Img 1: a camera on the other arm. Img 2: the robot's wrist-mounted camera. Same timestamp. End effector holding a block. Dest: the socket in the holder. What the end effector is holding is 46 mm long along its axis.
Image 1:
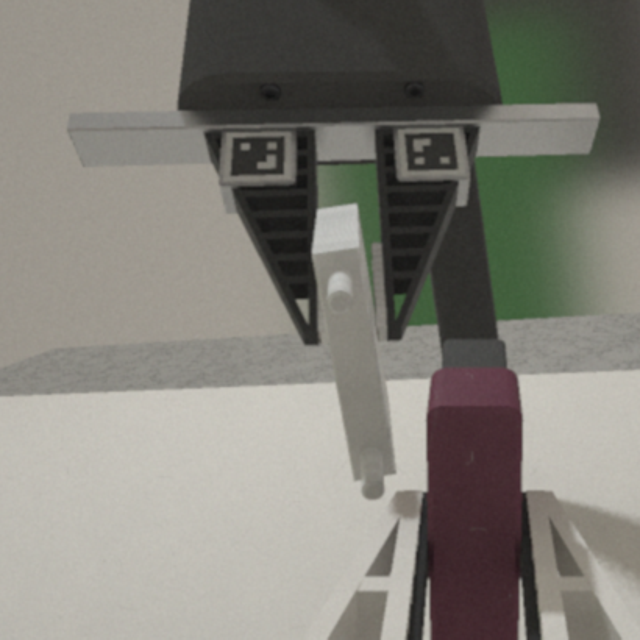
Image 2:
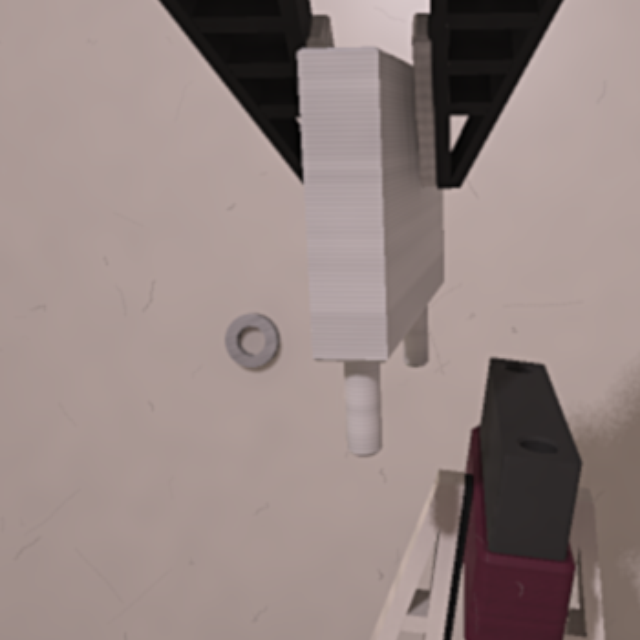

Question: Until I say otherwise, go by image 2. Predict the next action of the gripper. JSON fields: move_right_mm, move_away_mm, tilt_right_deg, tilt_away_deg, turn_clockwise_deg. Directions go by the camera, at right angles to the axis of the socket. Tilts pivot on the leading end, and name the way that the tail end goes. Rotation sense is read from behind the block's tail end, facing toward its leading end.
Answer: {"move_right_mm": 19.7, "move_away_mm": 12.6, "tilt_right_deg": 8, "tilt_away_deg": 1, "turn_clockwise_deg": -6}

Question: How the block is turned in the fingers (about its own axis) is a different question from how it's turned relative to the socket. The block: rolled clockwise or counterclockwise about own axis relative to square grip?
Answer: Clockwise
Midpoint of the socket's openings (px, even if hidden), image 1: [474, 464]
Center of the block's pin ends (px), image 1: [357, 401]
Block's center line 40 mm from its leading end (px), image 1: [354, 317]
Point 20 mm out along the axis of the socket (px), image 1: [474, 411]
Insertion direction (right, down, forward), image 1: [0.00, 0.30, -0.95]
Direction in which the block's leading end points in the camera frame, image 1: [0.14, 0.31, -0.94]
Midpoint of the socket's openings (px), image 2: [527, 400]
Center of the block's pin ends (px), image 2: [394, 401]
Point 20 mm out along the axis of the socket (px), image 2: [547, 276]
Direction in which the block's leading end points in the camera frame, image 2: [0.01, 0.98, 0.20]
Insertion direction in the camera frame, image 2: [-0.13, 0.97, 0.19]
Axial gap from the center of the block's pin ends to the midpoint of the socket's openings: 1.1 mm
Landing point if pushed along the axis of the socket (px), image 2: [393, 408]
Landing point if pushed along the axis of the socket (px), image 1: [356, 404]
